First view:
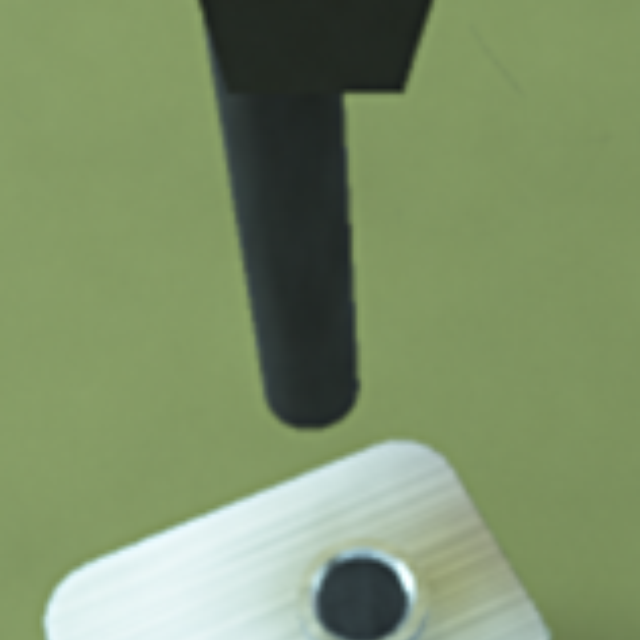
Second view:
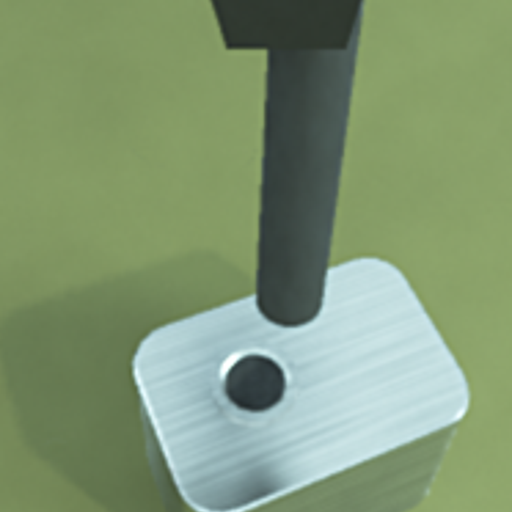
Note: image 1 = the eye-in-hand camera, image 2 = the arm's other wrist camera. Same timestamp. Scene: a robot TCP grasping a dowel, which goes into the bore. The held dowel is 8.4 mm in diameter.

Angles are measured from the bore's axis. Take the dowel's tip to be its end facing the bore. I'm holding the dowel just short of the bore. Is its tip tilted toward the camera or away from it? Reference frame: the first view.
Away from the camera.
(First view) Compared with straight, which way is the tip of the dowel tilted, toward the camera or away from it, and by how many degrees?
Away from the camera, 4°
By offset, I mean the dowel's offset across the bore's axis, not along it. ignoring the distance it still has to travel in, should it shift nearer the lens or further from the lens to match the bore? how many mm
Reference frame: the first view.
nearer the lens, 4.7 mm
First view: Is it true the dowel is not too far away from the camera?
No
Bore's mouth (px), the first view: (362, 595)
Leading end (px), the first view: (311, 388)
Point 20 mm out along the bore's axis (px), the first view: (356, 494)
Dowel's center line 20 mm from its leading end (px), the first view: (297, 252)
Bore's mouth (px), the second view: (255, 380)
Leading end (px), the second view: (289, 299)
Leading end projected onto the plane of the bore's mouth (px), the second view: (278, 408)
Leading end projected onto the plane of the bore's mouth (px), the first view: (327, 556)
